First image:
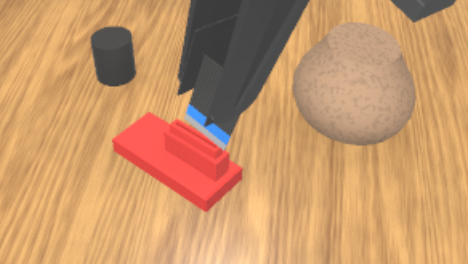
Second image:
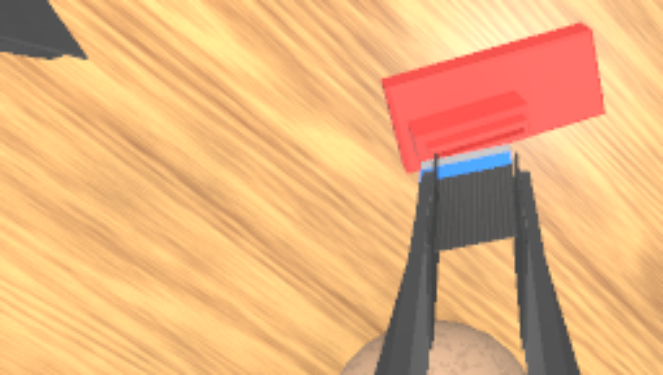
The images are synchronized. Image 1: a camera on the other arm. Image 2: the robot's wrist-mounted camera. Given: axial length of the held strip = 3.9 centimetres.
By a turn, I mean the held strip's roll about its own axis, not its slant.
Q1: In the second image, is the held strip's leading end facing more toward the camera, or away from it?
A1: Away
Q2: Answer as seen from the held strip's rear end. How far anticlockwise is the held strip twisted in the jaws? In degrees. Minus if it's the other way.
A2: 12.7
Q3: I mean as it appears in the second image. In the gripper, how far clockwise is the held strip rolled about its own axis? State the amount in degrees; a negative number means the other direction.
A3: -12.7
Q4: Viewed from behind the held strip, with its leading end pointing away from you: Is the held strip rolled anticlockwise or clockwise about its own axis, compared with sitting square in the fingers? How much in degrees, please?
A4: Anticlockwise, 12.7°
